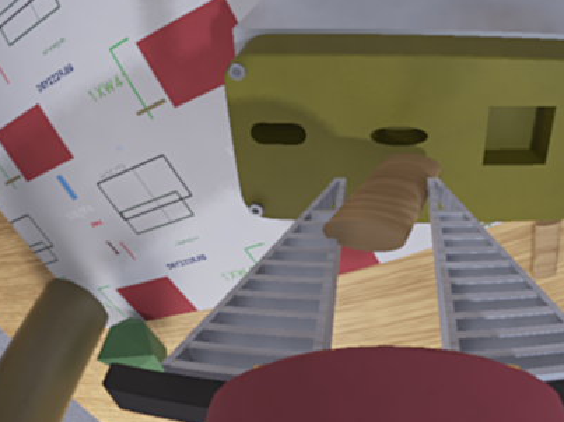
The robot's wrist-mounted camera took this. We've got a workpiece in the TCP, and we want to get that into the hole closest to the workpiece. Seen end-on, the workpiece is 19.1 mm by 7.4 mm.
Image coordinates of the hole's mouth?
(399,136)

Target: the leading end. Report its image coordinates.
(412,164)

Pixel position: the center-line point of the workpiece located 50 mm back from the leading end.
(367,229)

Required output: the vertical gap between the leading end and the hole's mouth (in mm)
9.4 mm

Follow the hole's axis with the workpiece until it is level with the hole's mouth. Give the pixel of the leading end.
(410,149)

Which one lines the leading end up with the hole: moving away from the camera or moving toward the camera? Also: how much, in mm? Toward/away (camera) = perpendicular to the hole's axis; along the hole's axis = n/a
toward, 5.3 mm

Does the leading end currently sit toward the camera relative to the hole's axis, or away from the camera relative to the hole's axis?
away

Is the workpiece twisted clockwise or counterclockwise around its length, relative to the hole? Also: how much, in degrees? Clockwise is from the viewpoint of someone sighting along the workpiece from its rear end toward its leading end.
counterclockwise, 1°

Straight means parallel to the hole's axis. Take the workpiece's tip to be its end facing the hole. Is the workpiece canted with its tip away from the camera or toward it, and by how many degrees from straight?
Tip away from the camera, 16°

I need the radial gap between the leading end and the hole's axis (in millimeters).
6.4 mm

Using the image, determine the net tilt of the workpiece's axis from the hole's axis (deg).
21°
